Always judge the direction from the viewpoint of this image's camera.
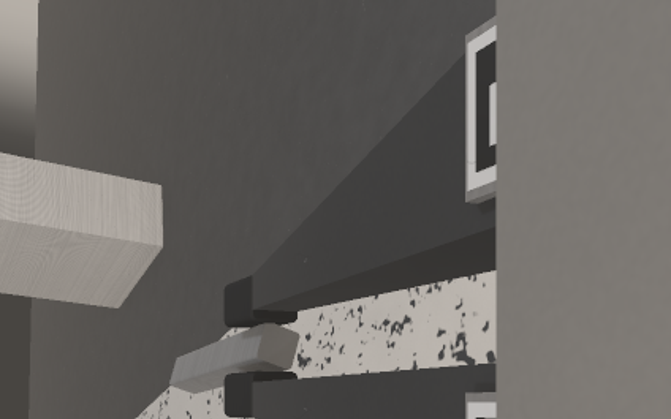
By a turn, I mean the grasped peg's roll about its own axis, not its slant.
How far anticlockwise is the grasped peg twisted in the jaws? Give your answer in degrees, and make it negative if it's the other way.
-18
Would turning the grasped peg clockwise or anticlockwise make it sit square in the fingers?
Anticlockwise
